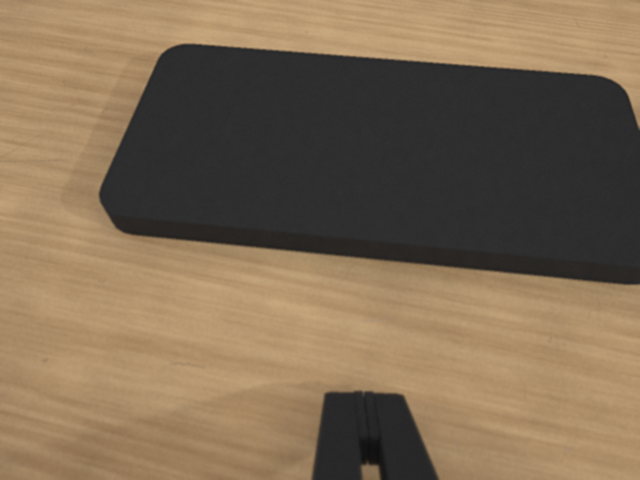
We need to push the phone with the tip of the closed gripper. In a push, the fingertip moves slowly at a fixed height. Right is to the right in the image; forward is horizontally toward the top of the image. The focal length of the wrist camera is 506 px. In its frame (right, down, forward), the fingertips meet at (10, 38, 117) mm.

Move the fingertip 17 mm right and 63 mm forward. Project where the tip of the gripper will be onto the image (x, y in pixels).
(410, 191)

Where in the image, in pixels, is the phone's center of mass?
(381, 148)

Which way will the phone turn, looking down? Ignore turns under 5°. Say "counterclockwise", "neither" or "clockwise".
counterclockwise
